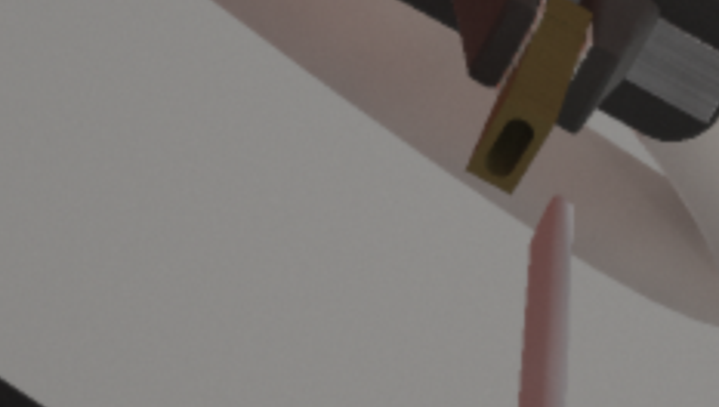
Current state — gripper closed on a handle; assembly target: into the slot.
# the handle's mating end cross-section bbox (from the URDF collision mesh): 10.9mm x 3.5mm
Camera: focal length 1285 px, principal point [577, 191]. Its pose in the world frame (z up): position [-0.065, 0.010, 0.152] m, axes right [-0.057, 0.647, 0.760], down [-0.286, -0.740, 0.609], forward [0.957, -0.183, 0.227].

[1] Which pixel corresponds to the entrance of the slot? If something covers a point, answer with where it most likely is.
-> [509, 148]

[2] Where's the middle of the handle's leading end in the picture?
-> [551, 211]

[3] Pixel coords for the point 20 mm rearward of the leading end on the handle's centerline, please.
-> [547, 293]

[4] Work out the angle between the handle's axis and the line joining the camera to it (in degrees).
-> 35.5

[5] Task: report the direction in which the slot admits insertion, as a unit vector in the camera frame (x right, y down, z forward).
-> [0.15, -0.52, 0.84]

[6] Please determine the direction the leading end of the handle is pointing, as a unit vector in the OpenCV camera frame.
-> [0.01, -0.57, 0.82]

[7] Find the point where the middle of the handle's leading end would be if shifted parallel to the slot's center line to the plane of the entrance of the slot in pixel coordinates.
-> [575, 137]

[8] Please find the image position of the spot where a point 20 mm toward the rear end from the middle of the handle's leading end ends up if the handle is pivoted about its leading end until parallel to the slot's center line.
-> [528, 287]

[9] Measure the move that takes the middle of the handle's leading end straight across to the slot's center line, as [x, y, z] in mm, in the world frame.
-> [3.2, -9.3, -6.8]

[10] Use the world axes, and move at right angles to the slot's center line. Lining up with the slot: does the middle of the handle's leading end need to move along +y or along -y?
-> -y

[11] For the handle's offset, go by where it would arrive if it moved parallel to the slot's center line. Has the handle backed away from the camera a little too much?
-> No

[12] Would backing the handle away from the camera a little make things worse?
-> No

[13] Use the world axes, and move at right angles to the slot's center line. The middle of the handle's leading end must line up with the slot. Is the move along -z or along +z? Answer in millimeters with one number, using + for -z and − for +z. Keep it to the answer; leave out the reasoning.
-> 6.8

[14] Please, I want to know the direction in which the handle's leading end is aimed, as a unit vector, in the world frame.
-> [0.95, 0.28, -0.15]

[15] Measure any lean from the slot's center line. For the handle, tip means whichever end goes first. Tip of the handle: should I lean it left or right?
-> Right.

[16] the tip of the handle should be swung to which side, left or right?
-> right
